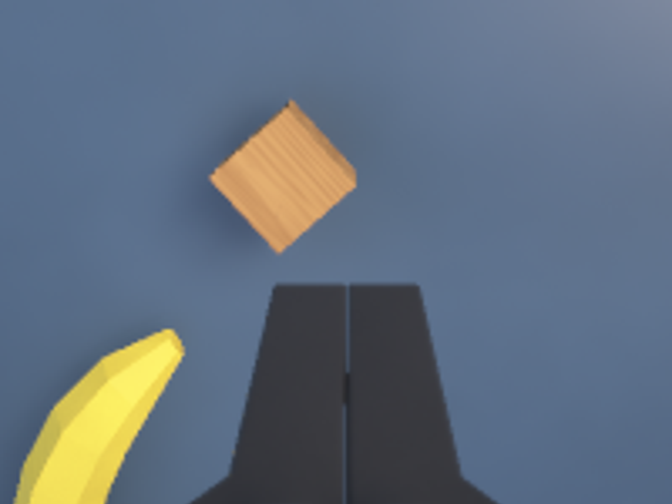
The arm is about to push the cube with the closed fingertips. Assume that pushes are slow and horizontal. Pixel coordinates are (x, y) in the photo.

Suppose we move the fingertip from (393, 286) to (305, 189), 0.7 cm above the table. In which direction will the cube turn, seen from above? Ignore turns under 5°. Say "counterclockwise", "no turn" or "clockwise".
no turn
